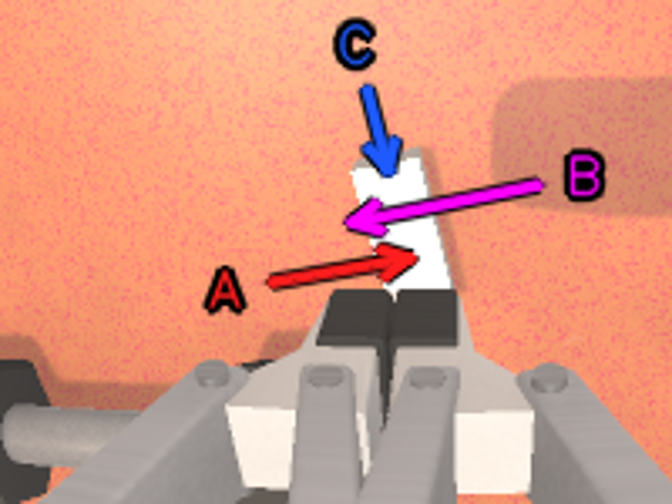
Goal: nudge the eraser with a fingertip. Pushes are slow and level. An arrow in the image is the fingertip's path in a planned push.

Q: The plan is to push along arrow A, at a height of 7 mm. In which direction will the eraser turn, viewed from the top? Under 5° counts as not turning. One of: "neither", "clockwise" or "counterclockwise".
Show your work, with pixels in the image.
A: The push goes from (272, 282) to (409, 258).
In the image, it goes mostly right.
The center of mass is at (405, 233).
The push's line passes below the center of mass.
Pushing right, below the center of mass, turns it counterclockwise.
Answer: counterclockwise
